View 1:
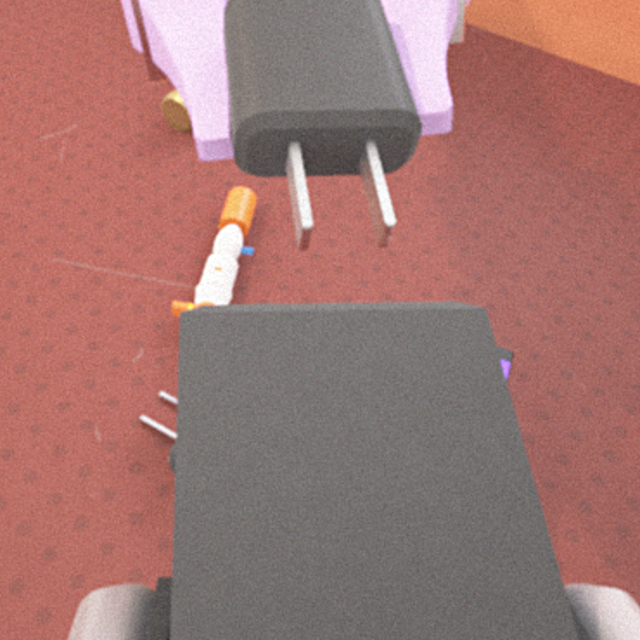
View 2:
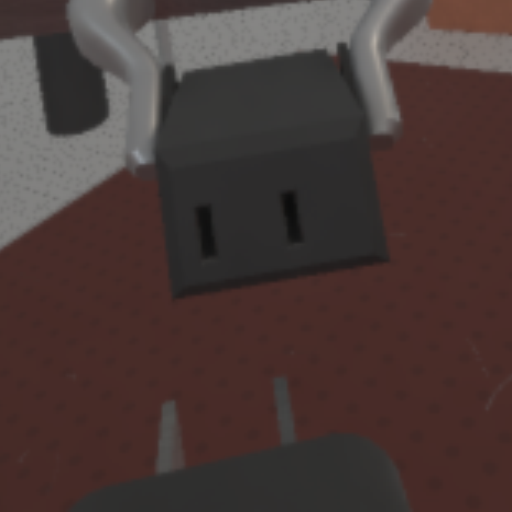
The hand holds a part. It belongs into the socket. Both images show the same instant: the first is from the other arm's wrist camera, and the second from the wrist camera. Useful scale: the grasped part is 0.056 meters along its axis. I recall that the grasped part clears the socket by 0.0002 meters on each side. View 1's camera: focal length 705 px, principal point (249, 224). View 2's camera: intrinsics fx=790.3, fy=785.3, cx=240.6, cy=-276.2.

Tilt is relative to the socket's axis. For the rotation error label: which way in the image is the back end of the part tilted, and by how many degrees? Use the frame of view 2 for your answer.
Right, 3°
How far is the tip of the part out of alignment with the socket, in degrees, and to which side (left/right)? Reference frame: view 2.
3 degrees, left
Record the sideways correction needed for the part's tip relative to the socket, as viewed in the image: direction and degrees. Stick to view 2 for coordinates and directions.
Right, 3°
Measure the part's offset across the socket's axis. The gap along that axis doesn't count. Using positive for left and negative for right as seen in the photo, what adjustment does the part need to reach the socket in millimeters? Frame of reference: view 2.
-2.2 mm
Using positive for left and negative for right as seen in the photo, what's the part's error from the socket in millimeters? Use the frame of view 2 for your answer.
+2.2 mm
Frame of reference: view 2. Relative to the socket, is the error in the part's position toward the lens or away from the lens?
Away from the lens
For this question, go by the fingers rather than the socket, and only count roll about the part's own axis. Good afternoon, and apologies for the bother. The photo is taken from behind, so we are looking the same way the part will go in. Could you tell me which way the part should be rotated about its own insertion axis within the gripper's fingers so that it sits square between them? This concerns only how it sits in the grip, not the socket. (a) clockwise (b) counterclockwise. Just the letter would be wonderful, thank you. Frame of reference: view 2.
a
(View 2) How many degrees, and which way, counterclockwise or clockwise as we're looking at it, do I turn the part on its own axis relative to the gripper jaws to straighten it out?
10 degrees clockwise
